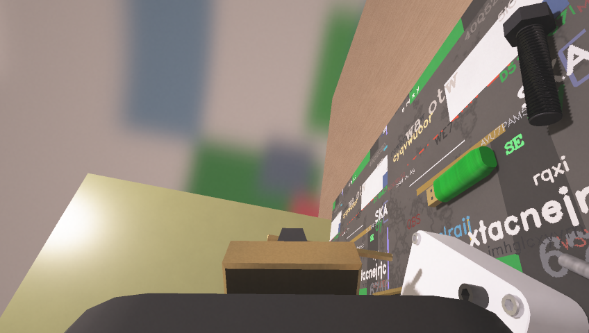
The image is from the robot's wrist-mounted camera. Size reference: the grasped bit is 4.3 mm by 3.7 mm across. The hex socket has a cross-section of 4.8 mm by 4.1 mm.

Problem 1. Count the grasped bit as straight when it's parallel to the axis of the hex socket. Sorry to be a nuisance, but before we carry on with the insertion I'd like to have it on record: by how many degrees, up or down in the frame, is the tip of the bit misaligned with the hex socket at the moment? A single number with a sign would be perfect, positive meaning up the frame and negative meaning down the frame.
+2°
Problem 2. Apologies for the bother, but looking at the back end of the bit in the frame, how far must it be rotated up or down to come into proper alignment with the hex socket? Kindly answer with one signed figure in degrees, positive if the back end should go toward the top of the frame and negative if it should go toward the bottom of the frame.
+2°
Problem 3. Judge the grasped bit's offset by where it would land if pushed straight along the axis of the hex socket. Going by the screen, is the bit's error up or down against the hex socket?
The error is up on the screen.
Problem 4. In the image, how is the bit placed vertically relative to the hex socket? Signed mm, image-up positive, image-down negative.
+9.7 mm
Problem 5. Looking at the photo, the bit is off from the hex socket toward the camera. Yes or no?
No
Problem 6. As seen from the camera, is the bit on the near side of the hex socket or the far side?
far
